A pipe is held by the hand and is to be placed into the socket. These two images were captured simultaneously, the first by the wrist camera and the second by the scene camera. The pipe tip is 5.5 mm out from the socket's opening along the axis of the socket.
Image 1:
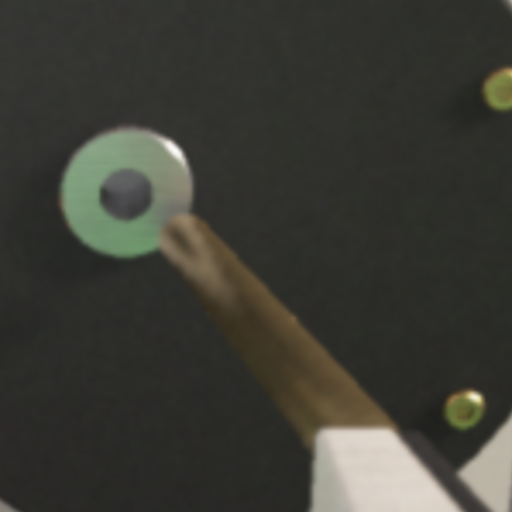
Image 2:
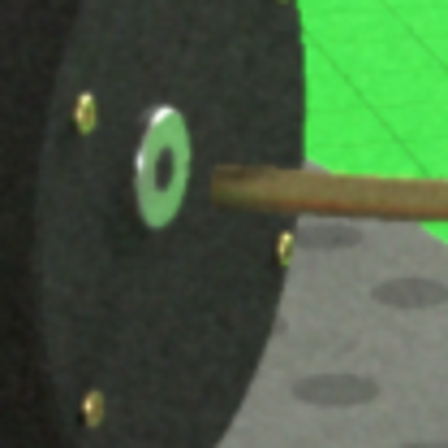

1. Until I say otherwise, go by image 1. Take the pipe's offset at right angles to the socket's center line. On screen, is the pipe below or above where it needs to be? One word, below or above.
below
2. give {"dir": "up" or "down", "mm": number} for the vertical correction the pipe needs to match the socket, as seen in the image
{"dir": "up", "mm": 5.1}
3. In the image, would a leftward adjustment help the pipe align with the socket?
Yes
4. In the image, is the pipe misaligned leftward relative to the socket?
No
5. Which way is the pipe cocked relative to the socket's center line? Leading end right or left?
left
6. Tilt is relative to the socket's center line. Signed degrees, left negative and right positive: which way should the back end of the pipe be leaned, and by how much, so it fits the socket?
-5°
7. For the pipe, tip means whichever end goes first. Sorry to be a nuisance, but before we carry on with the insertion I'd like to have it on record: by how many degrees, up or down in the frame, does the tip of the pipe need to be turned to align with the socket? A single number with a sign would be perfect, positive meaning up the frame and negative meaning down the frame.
+3°
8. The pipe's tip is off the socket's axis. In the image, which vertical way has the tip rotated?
Down
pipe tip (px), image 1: [184, 239]
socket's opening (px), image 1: [126, 194]
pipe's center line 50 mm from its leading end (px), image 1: [261, 331]
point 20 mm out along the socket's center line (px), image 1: [134, 228]
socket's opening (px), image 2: [164, 169]
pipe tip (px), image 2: [217, 187]
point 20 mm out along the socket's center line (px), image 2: [280, 185]
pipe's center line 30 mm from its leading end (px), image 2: [394, 198]
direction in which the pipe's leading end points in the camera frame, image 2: [-0.98, -0.06, 0.21]
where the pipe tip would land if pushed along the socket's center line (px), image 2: [186, 183]
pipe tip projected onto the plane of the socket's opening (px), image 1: [180, 229]
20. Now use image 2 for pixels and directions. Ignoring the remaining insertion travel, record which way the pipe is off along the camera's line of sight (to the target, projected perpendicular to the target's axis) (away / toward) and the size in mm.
Away, 9.4 mm
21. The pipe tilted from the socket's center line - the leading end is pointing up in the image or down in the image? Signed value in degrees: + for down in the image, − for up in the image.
4
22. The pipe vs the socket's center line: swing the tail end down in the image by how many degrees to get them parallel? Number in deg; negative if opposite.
4
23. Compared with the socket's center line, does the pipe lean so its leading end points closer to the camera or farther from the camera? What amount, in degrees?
closer, 3°
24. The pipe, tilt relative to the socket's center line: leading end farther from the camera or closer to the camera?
closer
